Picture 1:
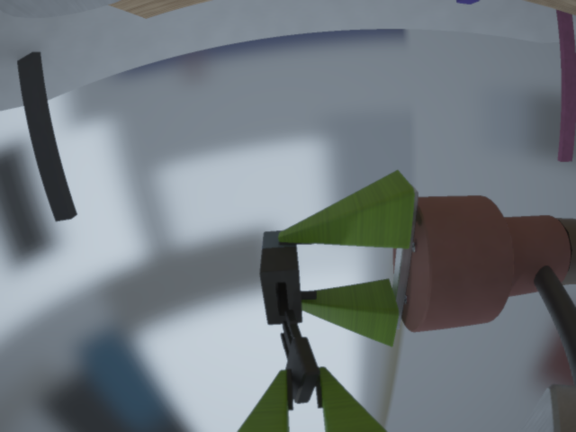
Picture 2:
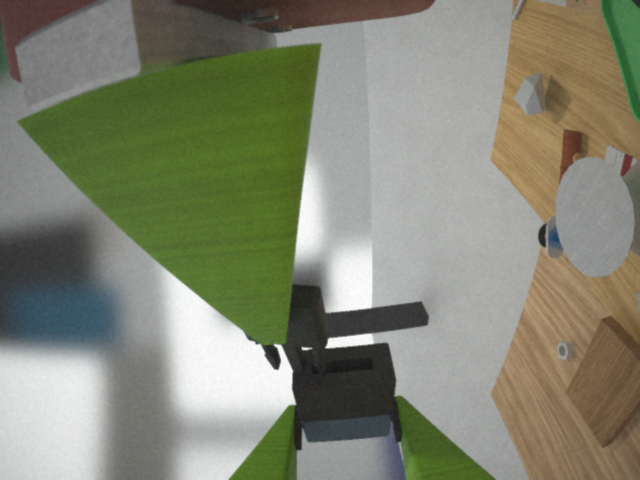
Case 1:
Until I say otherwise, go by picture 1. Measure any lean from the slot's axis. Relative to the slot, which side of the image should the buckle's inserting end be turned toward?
Right
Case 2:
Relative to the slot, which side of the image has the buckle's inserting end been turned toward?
Left
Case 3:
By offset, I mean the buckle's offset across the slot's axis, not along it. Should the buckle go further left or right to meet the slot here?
left
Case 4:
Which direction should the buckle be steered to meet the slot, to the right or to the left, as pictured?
It should be steered to the left.
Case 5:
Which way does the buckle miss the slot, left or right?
right
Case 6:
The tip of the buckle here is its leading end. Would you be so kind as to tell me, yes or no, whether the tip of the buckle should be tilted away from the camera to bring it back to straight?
Yes
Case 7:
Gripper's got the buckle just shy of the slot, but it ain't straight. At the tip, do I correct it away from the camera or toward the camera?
Away
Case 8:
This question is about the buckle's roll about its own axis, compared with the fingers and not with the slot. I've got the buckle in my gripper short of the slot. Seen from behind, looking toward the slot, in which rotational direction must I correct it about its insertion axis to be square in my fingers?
Counter-clockwise
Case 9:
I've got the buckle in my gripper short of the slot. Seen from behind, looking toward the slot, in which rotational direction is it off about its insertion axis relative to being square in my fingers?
Clockwise
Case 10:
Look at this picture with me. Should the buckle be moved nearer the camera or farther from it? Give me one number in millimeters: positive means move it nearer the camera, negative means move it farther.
+14.1 mm
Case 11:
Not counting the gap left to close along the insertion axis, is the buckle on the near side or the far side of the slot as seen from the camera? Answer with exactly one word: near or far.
far
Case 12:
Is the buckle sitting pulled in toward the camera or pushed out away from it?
Pushed out away from the camera, 14.1 mm.
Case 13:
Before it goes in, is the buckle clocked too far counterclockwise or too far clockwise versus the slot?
clockwise
